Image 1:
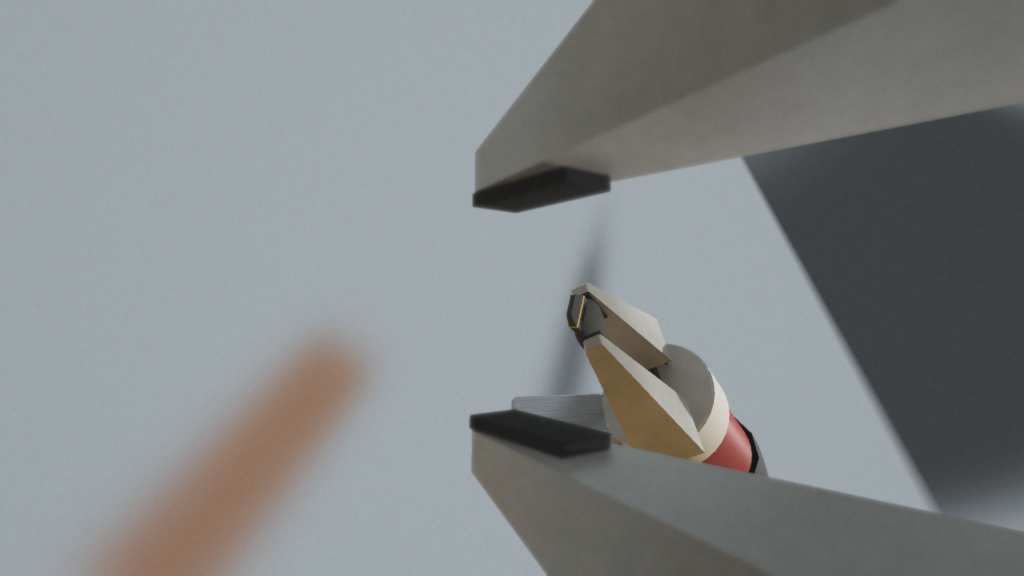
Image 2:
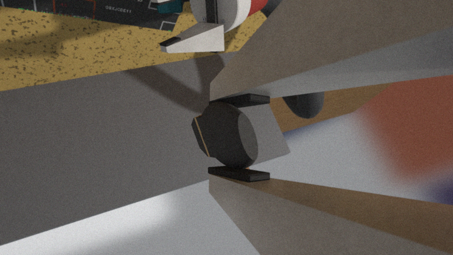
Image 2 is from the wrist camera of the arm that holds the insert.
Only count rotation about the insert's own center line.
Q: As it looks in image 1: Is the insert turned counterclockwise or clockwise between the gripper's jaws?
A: Clockwise

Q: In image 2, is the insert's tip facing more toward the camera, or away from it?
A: Away
